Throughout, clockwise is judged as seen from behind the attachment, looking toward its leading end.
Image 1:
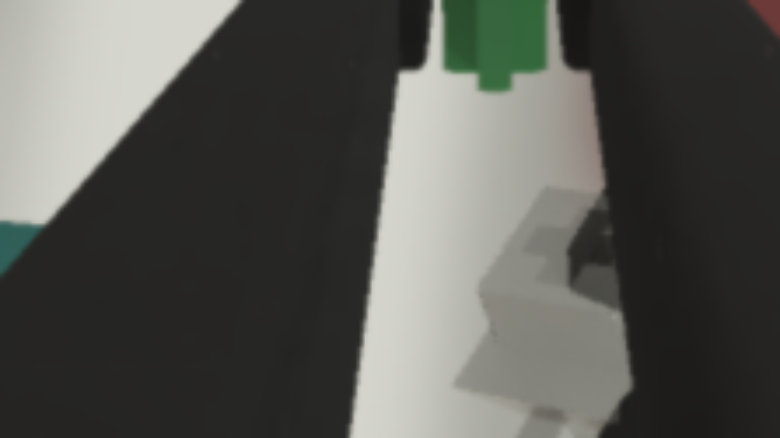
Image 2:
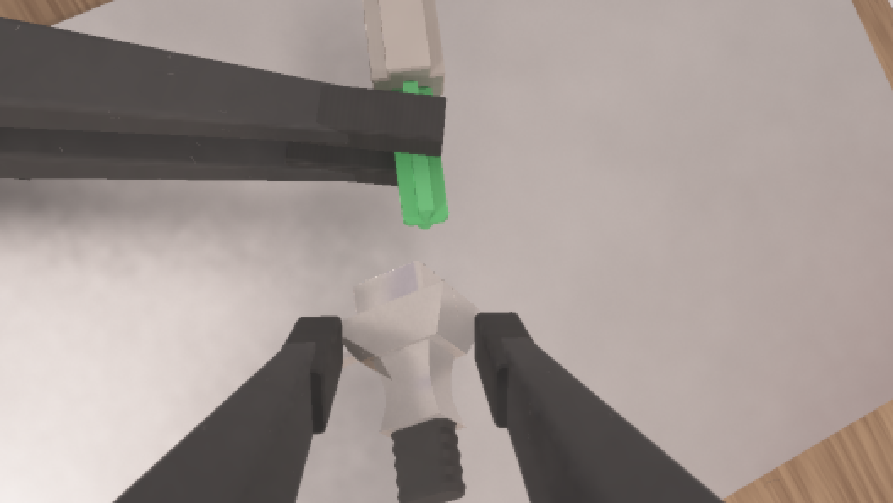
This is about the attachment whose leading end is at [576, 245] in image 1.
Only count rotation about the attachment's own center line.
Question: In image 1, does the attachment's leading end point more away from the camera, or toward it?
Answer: Toward

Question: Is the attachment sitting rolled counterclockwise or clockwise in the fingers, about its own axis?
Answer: Counterclockwise

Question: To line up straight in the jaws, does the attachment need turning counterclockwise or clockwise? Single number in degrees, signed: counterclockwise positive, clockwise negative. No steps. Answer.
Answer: -30
